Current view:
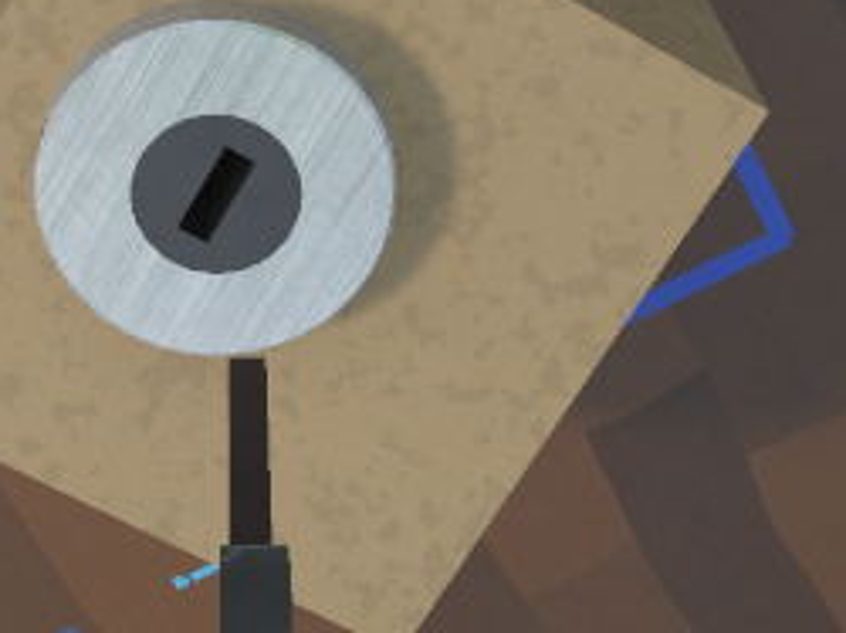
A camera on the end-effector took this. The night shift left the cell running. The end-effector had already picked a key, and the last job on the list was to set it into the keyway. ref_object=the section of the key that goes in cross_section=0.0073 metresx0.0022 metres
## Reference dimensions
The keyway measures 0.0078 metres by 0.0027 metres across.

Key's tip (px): x=246, y=388
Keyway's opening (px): x=216, y=195
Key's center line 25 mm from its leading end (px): x=250, y=603
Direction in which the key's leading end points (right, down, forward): [-0.05, -0.42, 0.91]
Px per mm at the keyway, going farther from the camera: 12.0
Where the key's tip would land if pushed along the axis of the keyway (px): x=247, y=149
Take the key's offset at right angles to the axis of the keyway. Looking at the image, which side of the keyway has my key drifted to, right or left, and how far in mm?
Right, 2.3 mm
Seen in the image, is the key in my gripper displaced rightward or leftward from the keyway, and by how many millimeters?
Rightward, 2.3 mm
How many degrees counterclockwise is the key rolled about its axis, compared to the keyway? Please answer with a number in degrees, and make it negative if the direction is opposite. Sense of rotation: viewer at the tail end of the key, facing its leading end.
29
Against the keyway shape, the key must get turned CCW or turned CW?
CW
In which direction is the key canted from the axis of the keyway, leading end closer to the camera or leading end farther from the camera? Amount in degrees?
Closer, 1 degree
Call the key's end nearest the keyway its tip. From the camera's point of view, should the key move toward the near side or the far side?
Toward the far side.
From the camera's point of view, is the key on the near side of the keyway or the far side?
The near side.
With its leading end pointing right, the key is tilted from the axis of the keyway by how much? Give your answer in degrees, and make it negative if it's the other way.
-1
